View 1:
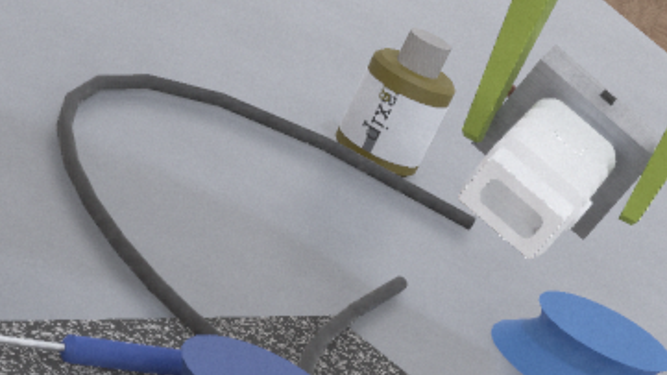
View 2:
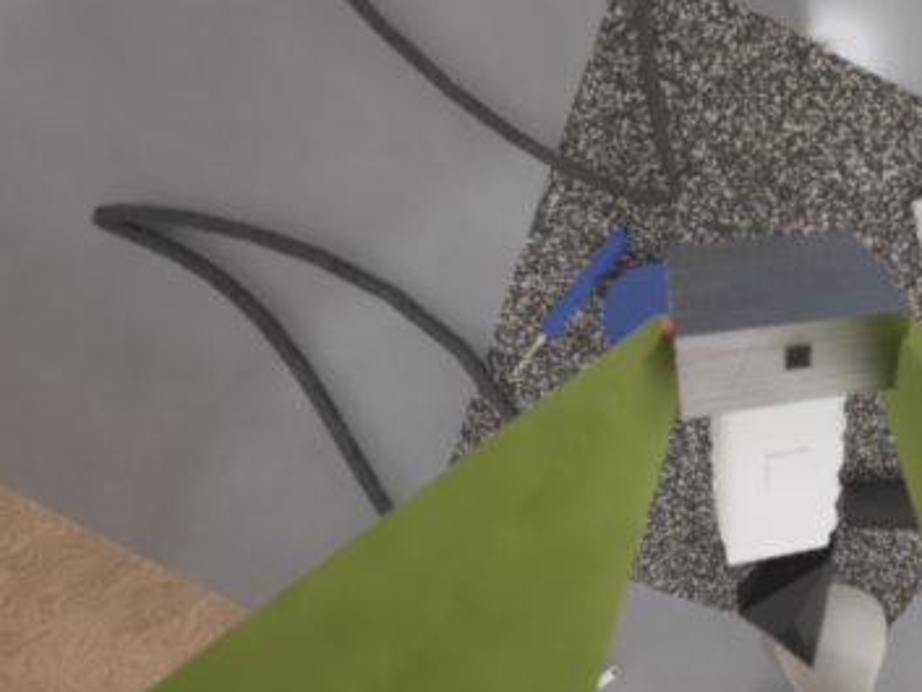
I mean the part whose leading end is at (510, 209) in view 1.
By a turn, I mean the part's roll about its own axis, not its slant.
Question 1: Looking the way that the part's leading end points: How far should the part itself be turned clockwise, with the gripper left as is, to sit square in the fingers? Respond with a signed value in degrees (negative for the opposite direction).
13
